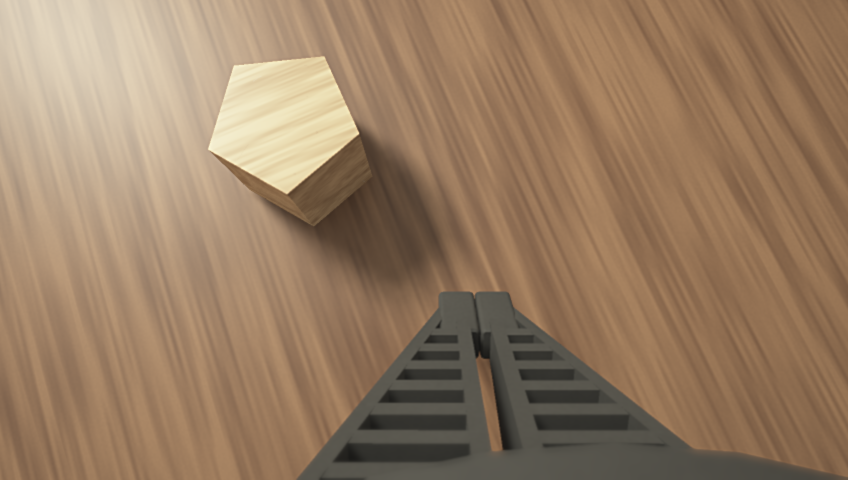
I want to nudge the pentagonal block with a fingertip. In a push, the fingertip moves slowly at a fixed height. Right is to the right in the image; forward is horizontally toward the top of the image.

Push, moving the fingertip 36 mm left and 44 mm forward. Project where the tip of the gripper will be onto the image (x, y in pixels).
[327, 133]

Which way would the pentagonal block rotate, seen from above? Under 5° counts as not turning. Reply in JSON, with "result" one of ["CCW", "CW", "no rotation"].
{"result": "CCW"}
